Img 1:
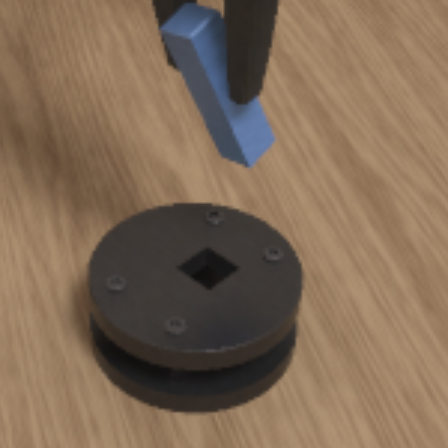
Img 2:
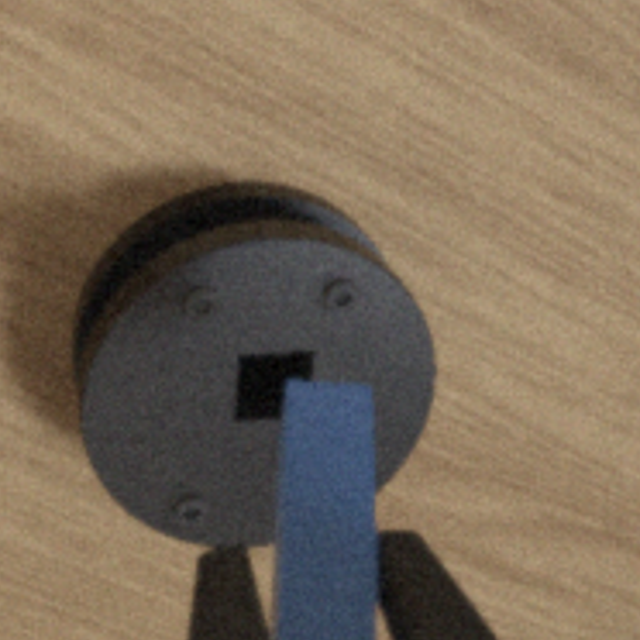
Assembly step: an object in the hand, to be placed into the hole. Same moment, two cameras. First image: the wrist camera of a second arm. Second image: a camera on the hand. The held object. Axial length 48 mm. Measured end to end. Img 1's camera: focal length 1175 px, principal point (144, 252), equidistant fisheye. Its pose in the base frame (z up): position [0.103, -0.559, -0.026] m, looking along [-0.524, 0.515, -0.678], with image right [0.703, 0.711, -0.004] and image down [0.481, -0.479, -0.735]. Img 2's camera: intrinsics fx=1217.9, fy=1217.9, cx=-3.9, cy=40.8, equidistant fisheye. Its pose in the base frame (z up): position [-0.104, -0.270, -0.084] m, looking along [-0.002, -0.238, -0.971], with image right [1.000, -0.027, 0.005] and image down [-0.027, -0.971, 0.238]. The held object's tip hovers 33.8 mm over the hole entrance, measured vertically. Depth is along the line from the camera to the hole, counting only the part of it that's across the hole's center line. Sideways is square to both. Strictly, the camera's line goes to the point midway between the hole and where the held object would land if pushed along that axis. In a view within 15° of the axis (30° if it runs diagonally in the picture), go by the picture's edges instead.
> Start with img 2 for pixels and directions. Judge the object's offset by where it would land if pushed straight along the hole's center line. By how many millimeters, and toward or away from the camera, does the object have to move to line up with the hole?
15 mm away from the camera.
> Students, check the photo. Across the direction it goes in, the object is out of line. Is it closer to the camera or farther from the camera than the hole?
Closer
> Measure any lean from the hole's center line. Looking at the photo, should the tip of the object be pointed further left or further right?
It should be pointed further left.
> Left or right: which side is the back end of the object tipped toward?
Left
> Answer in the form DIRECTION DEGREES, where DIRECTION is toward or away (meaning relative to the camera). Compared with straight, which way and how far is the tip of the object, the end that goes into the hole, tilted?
toward 12
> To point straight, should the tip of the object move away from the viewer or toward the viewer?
away
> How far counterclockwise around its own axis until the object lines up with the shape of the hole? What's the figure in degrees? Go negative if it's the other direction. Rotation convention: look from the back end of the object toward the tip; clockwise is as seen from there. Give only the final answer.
0
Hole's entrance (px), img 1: (208, 268)
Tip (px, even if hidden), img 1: (248, 149)
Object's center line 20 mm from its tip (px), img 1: (225, 98)
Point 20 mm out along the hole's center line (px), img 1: (210, 215)
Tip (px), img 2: (324, 407)
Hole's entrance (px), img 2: (273, 386)
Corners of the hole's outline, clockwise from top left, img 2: (238, 355), (314, 350), (308, 416), (233, 422)
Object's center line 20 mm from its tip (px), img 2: (323, 523)
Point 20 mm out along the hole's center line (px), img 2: (300, 450)
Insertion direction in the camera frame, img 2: [0.00, -0.24, 0.97]
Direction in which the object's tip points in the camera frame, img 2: [0.19, -0.53, 0.83]
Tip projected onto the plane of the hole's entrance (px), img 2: (273, 302)
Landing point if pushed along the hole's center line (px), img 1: (242, 240)
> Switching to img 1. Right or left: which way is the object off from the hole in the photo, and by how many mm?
Right, 10 mm
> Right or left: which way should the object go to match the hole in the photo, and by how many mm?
Left, 10 mm
